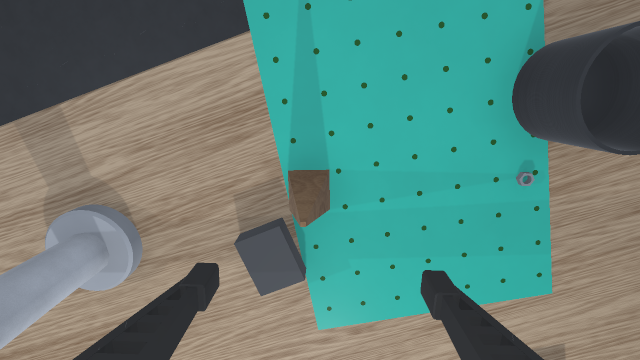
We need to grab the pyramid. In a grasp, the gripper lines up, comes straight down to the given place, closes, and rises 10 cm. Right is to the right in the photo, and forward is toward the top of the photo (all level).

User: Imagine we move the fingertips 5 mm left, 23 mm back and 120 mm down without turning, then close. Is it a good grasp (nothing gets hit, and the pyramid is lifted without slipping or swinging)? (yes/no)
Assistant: yes

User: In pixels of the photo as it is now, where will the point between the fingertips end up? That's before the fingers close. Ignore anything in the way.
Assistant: (316, 222)
